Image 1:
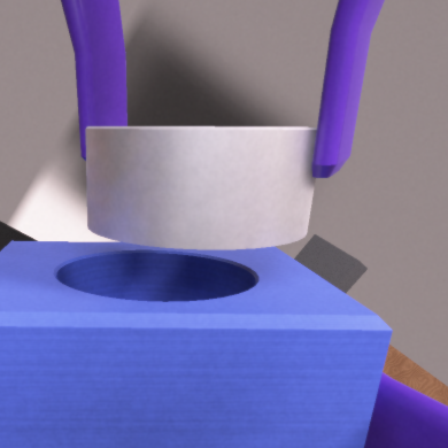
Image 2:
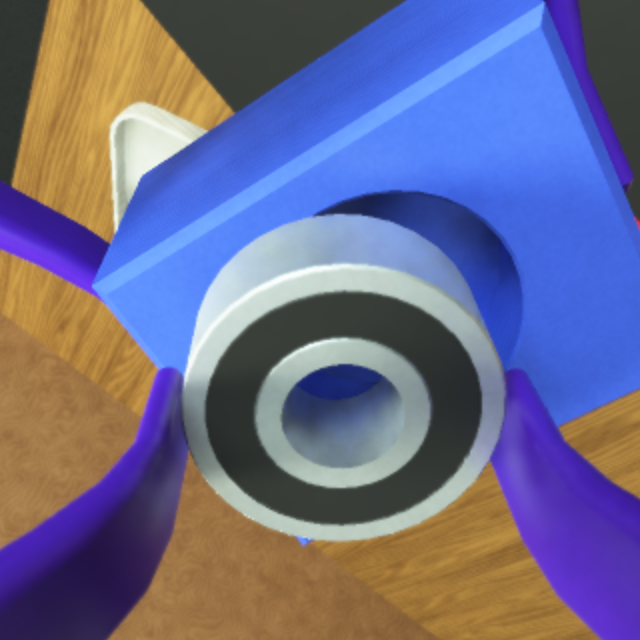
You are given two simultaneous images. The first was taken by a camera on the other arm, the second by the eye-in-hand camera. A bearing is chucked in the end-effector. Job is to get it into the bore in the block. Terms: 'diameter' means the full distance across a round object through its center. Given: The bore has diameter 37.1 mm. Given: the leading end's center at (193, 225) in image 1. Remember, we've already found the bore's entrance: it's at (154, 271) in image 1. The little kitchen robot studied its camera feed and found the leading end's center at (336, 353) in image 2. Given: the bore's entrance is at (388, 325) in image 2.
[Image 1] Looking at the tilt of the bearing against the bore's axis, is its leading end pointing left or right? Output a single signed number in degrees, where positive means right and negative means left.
0
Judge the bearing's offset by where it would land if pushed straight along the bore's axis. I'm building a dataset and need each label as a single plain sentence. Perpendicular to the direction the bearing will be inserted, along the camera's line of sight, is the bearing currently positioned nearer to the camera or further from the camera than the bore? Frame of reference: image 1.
It is positioned nearer to the camera.
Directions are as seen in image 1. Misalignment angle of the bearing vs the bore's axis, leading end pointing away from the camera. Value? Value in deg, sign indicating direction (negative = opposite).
1
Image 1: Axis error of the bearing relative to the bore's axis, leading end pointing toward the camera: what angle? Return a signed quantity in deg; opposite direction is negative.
-1
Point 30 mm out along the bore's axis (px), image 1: (162, 92)
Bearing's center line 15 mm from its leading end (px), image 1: (200, 131)
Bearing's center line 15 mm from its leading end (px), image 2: (342, 415)
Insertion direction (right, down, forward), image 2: [0.01, -0.55, 0.83]
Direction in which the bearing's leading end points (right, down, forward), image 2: [0.01, -0.54, 0.84]
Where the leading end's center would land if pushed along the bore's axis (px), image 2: (333, 320)
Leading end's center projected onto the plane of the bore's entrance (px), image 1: (190, 277)
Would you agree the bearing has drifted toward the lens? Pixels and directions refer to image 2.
Yes
